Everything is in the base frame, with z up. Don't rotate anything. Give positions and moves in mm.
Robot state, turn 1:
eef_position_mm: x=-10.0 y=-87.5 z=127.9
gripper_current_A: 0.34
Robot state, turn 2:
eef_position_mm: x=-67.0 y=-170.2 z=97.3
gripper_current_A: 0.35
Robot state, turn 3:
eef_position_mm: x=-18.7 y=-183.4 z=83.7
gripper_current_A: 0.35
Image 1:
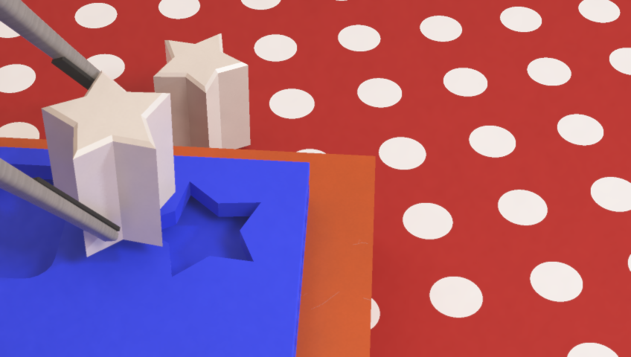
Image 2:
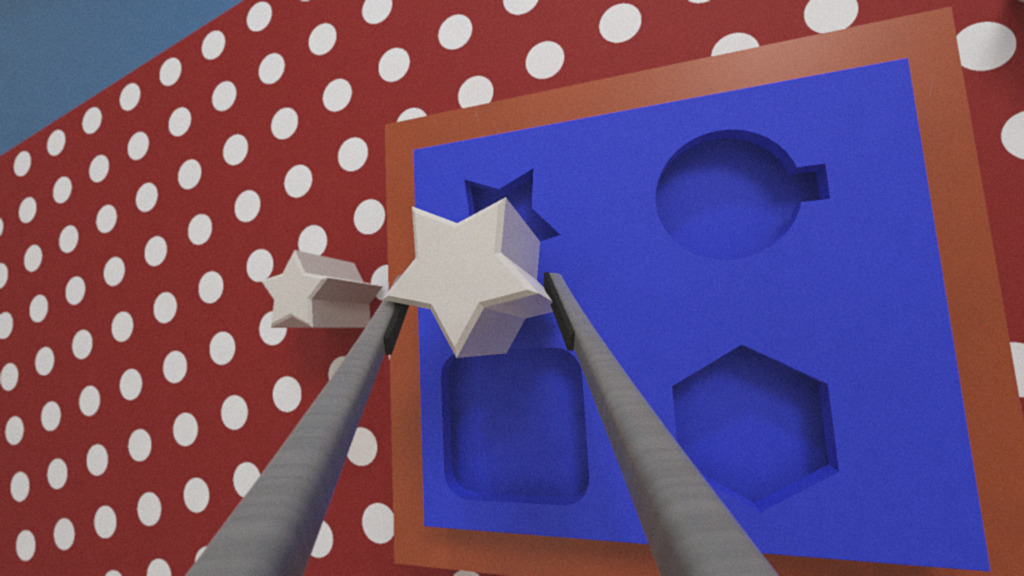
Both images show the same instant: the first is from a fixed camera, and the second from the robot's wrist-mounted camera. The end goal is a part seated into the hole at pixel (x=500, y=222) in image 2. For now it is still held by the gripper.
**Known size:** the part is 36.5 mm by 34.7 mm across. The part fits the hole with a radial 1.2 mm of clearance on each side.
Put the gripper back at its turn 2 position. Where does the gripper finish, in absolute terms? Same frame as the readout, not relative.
x=-67.0 y=-170.2 z=97.3
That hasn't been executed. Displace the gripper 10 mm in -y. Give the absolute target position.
x=-18.7 y=-193.4 z=83.7
